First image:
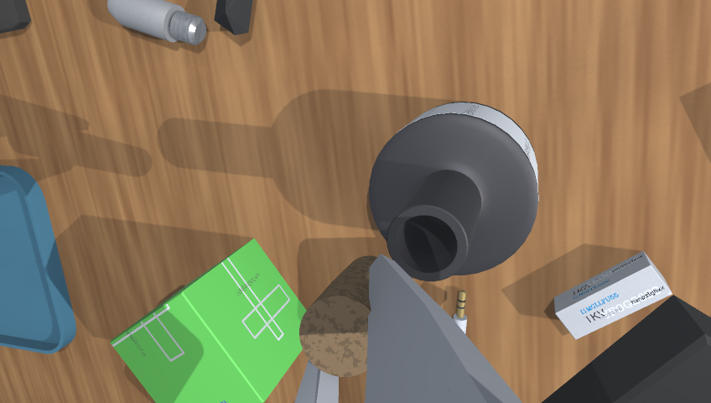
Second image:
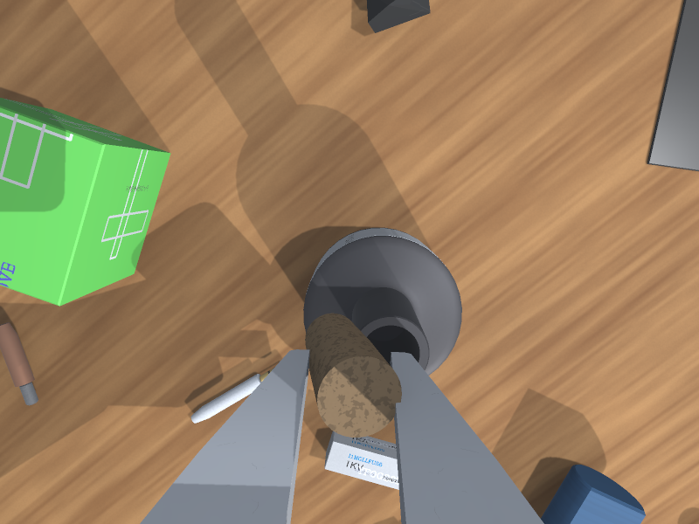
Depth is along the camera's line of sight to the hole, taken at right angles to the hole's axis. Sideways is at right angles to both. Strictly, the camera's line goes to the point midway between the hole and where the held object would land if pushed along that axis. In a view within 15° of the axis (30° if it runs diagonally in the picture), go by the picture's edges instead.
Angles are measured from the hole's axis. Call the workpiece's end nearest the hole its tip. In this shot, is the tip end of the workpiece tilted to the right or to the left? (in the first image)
It's tilted to the left.

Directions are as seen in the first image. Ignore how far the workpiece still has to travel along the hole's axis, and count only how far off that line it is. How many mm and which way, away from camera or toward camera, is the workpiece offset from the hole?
17.4 mm away from the camera.

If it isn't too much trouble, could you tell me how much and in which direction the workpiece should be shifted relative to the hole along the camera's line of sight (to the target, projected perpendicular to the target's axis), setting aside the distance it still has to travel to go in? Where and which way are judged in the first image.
17.4 mm toward the camera

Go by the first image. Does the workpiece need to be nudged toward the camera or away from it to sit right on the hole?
Toward it

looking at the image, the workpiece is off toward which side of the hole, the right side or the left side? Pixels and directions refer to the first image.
the left side

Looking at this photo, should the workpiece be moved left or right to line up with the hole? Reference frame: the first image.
It should be moved right.

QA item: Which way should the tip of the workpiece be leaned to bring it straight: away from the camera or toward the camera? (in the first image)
The tip should be leaned 11.2° toward the camera.

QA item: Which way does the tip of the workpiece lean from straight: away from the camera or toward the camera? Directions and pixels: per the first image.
The tip leans 11.2° away from the camera.
